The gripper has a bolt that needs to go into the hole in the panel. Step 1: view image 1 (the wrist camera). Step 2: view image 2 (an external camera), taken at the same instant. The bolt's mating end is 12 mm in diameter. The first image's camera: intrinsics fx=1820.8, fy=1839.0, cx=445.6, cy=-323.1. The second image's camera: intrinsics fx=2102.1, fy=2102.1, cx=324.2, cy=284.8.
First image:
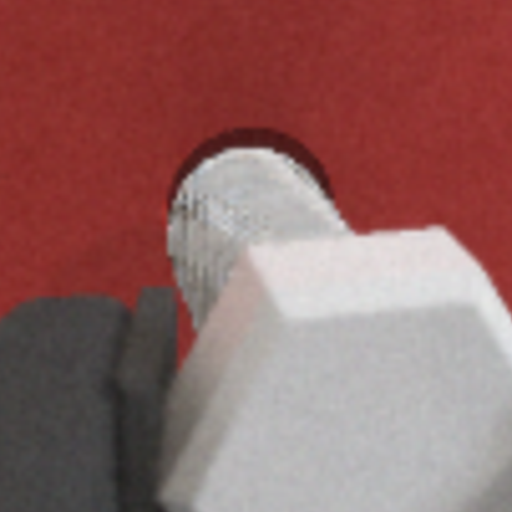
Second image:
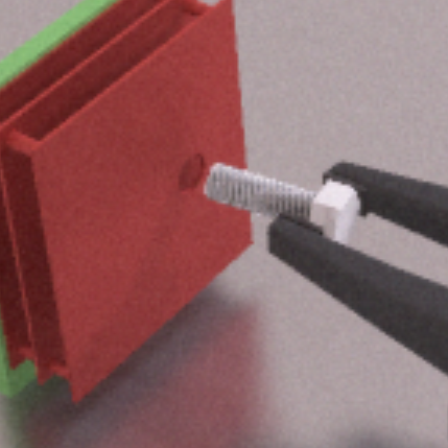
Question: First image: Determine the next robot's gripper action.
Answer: Swing the bolt's rear end 10 degrees to the left, pivoting on its tip. Move the bolt 1 mm toward the bottom of the picture. Then push it straight in.

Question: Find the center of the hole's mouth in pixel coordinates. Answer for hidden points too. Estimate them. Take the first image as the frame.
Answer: [250, 213]

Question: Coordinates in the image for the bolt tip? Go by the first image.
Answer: [246, 227]

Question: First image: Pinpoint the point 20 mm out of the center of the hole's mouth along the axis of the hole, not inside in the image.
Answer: [244, 287]

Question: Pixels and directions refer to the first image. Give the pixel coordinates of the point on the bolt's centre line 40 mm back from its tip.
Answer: [357, 429]

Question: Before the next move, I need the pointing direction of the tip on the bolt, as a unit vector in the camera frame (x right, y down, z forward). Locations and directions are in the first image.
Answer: [-0.25, 0.03, 0.97]

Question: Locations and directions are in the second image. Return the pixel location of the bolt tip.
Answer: [213, 180]

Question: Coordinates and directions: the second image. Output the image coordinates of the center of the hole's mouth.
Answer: [191, 173]

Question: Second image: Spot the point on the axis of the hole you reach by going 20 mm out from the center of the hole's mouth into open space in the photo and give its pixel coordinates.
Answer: [241, 195]

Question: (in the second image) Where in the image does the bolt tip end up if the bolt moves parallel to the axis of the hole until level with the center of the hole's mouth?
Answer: [191, 170]

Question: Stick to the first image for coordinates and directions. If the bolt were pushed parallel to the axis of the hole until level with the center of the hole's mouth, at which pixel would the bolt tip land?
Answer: [248, 197]
